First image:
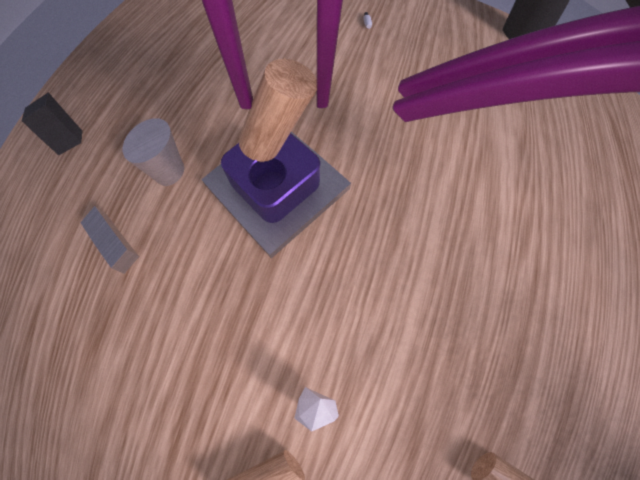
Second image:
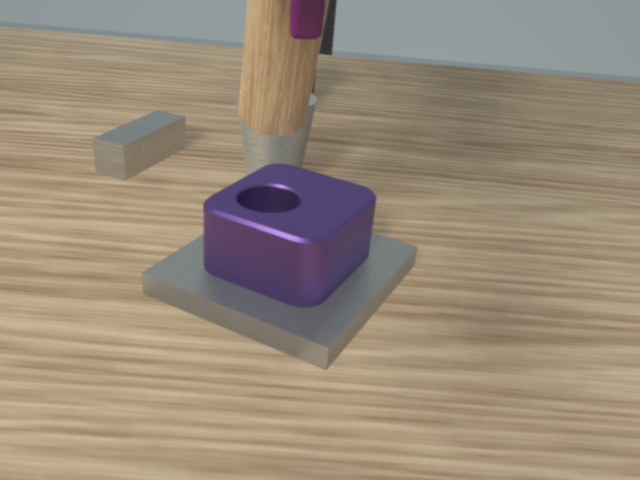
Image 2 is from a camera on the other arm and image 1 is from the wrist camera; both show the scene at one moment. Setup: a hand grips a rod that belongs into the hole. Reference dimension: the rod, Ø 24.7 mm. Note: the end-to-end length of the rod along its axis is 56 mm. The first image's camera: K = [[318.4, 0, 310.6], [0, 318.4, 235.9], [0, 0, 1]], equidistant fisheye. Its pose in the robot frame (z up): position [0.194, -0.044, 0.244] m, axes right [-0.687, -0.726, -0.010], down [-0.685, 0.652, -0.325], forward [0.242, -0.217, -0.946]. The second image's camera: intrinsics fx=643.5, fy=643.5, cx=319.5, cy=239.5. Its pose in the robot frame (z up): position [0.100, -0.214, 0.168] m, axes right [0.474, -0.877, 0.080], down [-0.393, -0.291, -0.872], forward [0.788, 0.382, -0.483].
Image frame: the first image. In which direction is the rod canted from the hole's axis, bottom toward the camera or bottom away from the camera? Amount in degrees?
away, 9 degrees

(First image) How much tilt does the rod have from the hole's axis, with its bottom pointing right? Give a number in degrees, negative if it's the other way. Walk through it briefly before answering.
Bottom at (259, 142)
50 mm back along its center line: (287, 86)
If it were straight, that would be at (243, 80)
The difference has a component of 40.4 px right
At about 2.22 px/mm, that's 40.4 / 2.22 = 18.2 mm
Its back end leans asin(18.2 / 50) = 21° that way, so its bottom points left
Final answer: -21
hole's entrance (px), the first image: (267, 172)
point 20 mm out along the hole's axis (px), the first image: (262, 156)
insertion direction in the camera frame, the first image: [0.01, 0.33, 0.95]
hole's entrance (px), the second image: (269, 197)
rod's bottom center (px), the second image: (272, 112)
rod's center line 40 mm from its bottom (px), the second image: (286, 15)
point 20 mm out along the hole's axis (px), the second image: (271, 149)
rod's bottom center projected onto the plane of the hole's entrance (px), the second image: (268, 197)
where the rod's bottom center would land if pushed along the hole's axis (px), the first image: (267, 172)
